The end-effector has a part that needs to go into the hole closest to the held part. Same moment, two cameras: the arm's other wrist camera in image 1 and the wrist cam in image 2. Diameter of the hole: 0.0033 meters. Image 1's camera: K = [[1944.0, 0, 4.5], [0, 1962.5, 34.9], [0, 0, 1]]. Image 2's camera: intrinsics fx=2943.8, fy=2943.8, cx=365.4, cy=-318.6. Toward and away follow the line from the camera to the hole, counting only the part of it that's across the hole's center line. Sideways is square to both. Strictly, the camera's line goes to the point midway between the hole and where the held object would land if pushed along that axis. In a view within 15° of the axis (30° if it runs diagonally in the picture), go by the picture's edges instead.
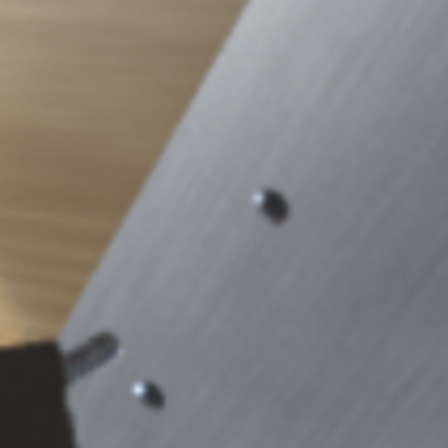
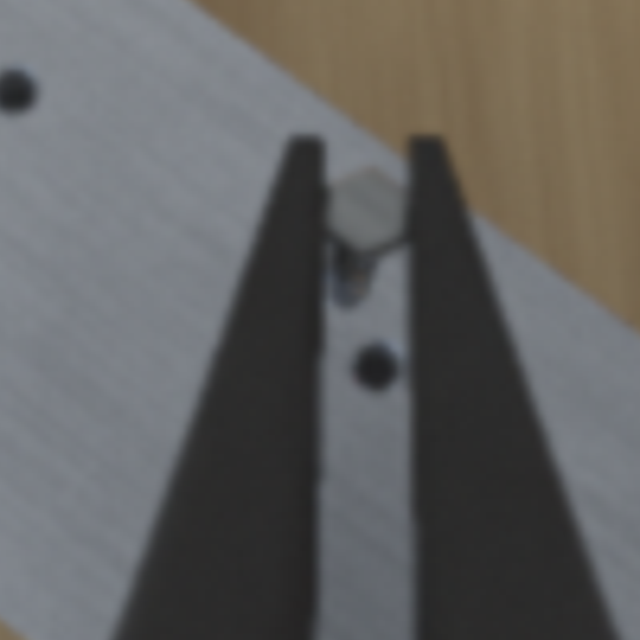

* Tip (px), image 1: (110, 344)
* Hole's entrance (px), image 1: (272, 206)
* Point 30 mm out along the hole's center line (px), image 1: (91, 338)
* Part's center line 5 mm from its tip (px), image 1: (75, 365)
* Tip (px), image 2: (345, 288)
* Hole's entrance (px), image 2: (376, 366)
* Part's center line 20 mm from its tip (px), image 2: (366, 213)
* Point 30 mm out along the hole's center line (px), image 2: (378, 286)
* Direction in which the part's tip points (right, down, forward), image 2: [-0.07, 0.40, 0.91]
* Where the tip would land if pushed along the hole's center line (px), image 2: (347, 360)
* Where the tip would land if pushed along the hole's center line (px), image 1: (271, 224)

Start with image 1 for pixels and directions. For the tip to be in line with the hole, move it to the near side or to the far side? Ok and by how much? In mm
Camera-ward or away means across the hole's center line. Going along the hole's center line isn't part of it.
Near side, 1.6 mm

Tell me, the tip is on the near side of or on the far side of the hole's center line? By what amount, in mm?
Far side, 1.6 mm

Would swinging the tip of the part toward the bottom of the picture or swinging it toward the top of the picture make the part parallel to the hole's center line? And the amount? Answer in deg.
Up, 4°

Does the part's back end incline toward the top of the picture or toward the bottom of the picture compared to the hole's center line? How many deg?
Up, 4°

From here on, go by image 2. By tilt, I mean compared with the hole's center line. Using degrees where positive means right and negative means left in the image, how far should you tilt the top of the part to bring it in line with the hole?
-4°

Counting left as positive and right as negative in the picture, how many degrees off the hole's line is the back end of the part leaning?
-4°
